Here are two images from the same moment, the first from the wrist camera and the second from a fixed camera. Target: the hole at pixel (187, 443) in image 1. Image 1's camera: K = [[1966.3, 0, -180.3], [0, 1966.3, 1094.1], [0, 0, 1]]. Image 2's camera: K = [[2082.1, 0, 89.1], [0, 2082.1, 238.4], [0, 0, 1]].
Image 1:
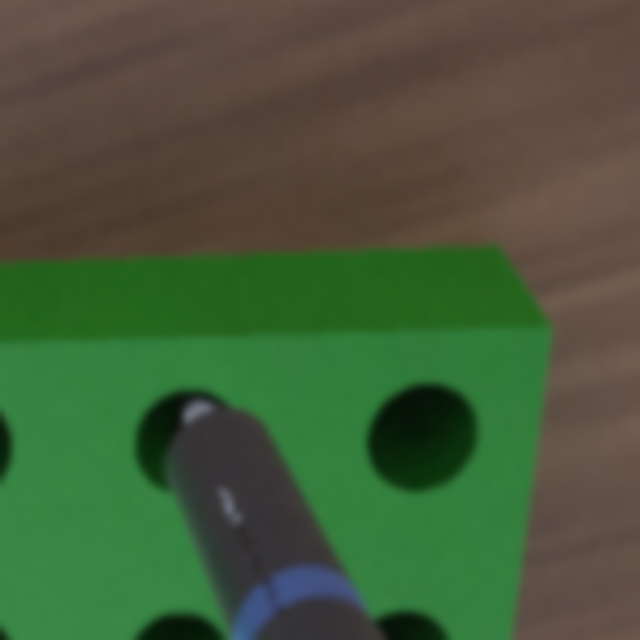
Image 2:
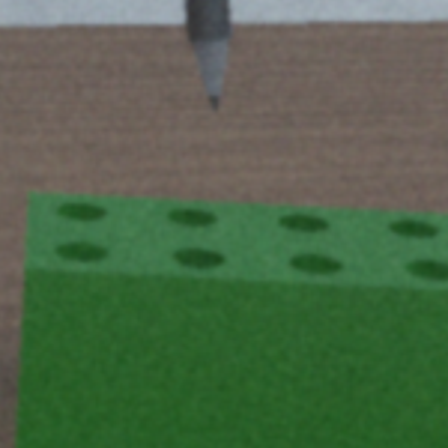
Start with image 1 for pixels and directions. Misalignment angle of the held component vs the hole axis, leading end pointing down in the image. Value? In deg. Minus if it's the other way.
-3.2
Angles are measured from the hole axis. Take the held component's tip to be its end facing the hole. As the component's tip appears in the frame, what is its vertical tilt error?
Tip tilted up
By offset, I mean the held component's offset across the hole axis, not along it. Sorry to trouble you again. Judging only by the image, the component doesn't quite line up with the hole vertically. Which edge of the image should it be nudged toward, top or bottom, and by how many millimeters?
Bottom, 12.6 mm
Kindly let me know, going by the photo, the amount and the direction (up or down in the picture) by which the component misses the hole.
Up, 12.6 mm
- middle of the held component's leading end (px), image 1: (194, 405)
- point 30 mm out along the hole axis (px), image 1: (185, 531)
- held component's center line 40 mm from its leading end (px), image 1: (278, 584)
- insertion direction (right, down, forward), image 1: [0.16, -0.55, 0.82]
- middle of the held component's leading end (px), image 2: (215, 111)
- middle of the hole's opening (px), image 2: (198, 258)
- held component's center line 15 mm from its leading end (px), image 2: (209, 34)
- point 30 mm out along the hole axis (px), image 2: (210, 117)
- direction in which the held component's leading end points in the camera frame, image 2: [0.09, 0.95, 0.29]
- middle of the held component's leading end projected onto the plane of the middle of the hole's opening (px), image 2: (201, 281)
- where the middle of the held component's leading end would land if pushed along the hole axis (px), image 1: (194, 316)
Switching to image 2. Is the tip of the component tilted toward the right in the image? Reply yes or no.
yes
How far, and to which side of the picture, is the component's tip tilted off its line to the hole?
9.0° to the right
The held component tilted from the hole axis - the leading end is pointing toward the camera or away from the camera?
toward
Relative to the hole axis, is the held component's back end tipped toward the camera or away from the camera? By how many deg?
away, 3.0°
